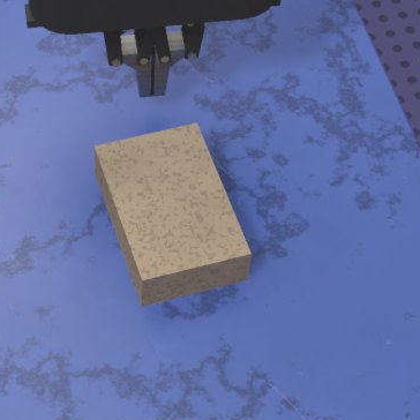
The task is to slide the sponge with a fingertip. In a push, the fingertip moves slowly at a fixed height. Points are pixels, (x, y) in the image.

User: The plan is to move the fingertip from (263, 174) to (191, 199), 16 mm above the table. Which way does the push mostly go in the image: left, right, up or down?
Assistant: left

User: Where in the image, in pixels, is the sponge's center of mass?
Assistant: (169, 212)

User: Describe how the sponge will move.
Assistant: It slides along with almost no turn.
